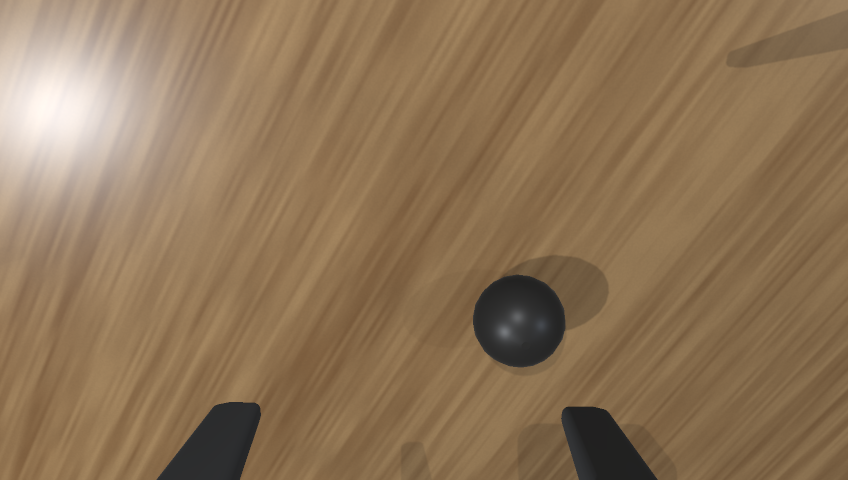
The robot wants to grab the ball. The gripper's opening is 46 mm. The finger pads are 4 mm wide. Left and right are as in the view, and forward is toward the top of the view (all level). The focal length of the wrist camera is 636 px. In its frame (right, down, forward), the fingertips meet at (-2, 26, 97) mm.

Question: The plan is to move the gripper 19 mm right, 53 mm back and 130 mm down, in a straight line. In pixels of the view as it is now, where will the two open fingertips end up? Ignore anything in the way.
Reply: (404, 304) and (527, 306)

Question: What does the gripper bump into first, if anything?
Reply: The ball

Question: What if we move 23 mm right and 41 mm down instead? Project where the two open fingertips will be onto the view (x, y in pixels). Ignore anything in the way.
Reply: (413, 286) and (629, 290)

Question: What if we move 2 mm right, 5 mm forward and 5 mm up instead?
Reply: (262, 407) and (584, 411)
